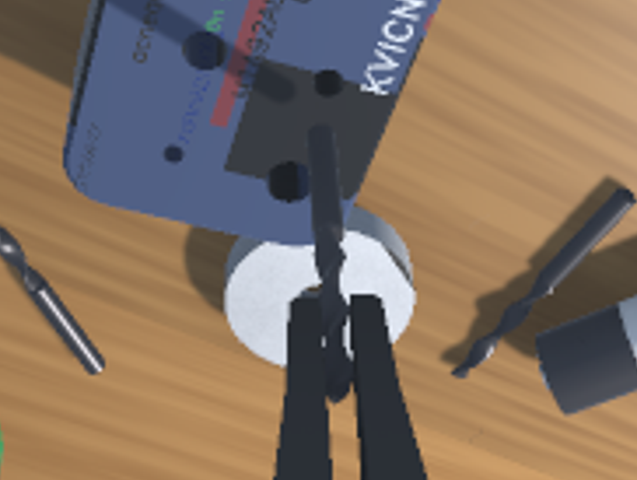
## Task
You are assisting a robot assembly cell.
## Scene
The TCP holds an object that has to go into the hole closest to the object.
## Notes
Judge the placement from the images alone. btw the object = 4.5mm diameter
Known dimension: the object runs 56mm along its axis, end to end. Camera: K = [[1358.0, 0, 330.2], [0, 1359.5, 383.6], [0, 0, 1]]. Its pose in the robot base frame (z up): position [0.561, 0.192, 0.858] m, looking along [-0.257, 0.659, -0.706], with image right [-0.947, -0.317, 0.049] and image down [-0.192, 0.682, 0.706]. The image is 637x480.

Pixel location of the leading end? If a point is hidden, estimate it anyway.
(320,134)
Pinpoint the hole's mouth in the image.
(327,83)
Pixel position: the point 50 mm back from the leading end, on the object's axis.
(338,360)
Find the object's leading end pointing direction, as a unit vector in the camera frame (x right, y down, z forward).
[-0.05, -0.71, 0.71]
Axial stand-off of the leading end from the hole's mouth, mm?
6 mm
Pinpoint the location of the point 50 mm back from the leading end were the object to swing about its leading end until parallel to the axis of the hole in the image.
(338,360)
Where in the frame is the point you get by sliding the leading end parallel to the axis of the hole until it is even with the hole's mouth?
(319,113)
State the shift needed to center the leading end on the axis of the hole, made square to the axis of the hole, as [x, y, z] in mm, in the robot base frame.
[0.4, -5.5, 0.0]
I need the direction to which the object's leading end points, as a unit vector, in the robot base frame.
[0.00, 0.00, -1.00]
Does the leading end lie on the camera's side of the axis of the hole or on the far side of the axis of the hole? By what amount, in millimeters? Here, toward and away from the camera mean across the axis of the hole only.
far side, 5 mm
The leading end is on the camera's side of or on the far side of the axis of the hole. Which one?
far side
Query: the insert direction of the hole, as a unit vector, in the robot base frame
[0.00, 0.00, -1.00]
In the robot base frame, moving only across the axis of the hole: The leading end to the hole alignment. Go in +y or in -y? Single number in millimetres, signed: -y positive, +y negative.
+6
